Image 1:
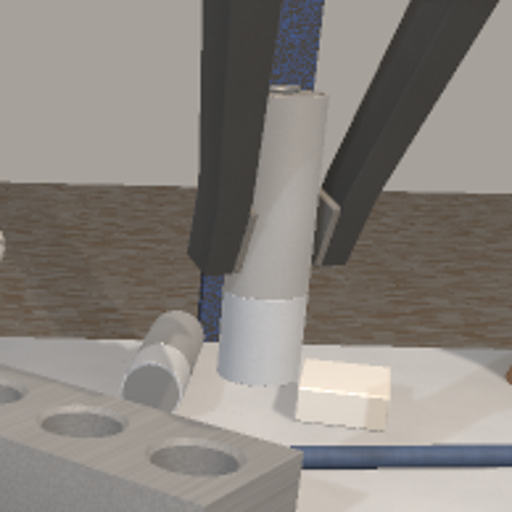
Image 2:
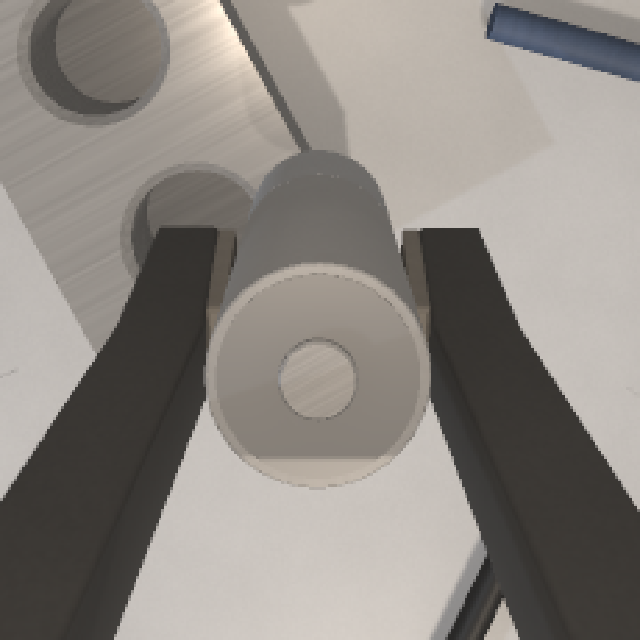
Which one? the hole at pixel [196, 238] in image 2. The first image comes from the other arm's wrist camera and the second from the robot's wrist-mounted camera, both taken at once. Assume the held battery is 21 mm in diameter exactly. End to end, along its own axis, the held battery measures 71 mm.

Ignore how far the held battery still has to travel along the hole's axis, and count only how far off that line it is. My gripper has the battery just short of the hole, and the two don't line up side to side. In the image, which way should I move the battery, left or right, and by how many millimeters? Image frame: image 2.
Left, 20.8 mm
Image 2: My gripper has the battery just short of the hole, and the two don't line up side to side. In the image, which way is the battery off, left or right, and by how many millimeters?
Right, 20.8 mm
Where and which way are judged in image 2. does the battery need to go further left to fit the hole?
yes
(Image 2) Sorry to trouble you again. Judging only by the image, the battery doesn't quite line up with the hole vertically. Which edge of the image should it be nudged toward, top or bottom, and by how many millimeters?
Bottom, 7.3 mm
